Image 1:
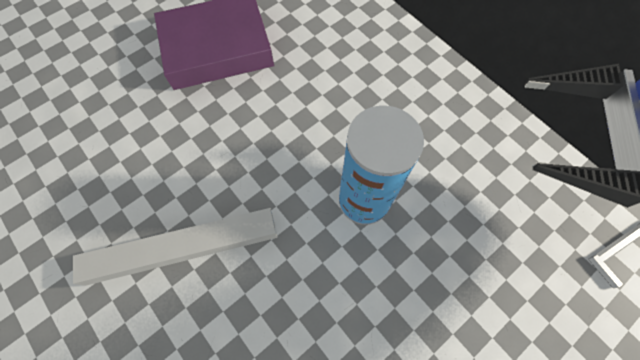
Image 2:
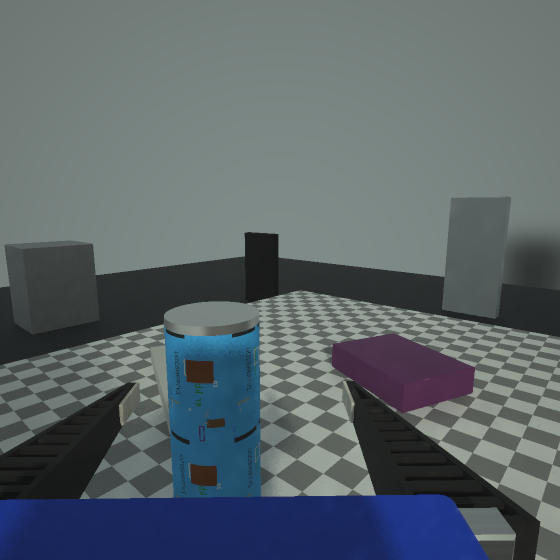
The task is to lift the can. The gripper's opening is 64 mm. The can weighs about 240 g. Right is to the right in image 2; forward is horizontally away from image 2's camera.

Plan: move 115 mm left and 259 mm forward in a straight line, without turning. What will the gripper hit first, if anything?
The can
